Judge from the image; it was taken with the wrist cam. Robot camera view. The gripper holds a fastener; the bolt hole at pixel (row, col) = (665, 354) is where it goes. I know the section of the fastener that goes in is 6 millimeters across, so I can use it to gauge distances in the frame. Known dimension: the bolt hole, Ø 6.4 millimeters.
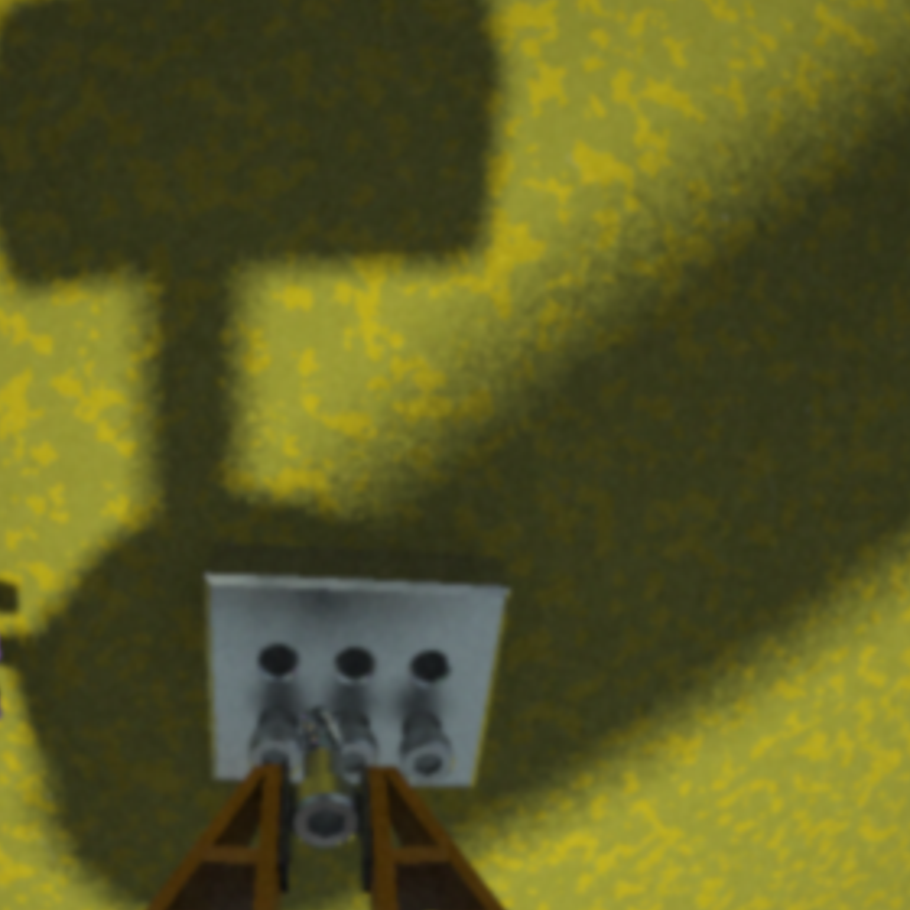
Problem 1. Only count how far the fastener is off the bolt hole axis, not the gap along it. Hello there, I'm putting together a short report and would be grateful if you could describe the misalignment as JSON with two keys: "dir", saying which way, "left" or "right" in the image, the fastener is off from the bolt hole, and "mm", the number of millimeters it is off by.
{"dir": "left", "mm": 5.6}
